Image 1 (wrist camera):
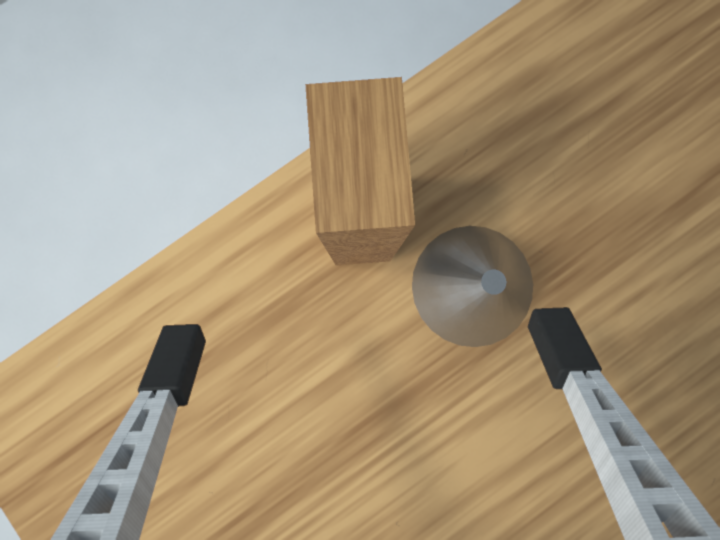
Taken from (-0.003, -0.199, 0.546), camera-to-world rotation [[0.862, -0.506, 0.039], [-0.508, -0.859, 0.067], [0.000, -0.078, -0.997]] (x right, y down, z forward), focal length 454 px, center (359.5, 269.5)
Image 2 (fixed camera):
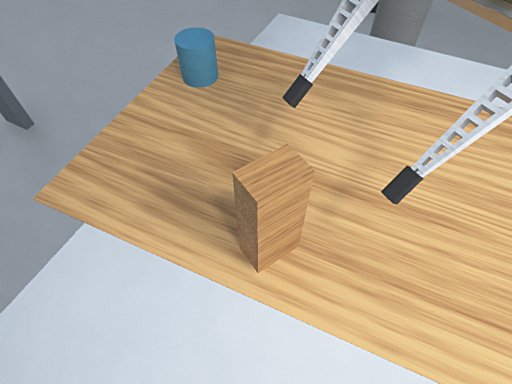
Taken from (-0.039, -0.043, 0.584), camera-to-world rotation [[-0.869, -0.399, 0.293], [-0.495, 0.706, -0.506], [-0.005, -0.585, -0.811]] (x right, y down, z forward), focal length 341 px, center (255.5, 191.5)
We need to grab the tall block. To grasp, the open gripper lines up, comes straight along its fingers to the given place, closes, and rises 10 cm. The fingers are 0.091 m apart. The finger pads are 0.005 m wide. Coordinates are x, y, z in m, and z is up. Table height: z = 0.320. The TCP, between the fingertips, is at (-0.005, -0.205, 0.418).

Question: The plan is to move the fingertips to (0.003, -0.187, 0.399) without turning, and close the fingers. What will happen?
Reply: The fingers miss it, and close on air.

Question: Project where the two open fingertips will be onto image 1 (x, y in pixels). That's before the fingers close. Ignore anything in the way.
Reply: (217, 271) and (497, 258)

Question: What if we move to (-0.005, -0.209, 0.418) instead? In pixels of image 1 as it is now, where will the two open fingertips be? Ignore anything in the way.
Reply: (209, 347) and (535, 333)

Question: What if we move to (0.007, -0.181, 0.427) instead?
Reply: (190, 235) and (532, 220)

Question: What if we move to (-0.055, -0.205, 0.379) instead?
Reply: (119, 397) and (371, 385)

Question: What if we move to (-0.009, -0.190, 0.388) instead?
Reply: (202, 298) and (464, 286)
